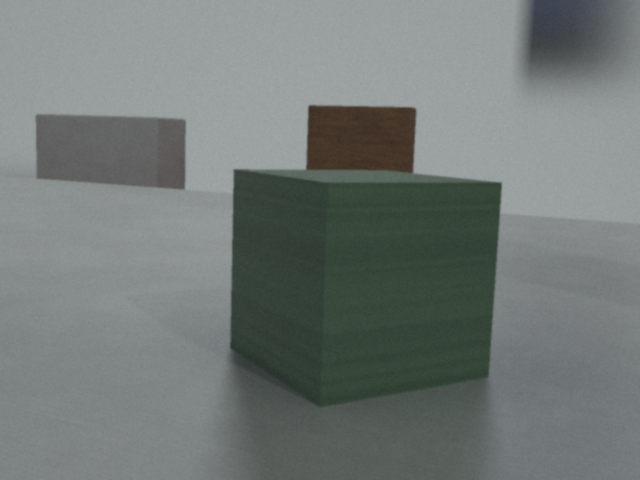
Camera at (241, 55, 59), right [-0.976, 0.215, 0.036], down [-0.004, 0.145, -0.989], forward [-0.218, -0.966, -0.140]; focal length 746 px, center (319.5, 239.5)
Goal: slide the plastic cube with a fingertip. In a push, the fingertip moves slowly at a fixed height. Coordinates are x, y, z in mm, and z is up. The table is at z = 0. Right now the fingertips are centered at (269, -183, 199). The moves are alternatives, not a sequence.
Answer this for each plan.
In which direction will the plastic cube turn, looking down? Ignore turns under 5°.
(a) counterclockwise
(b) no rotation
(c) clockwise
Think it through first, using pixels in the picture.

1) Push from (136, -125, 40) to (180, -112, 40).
Center of mass: (357, 270)
Path: (555, 214) to (412, 218)
Looking along the push, its line passes 16 mm left of the center of mass.
Pushing on the left turns it clockwise.
Answer: c

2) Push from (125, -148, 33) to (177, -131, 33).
Center of mass: (357, 270)
Path: (546, 226) to (400, 233)
Looking along the push, its line passes 1 mm right of the center of mass.
That leaves almost no lever to turn it.
Answer: b
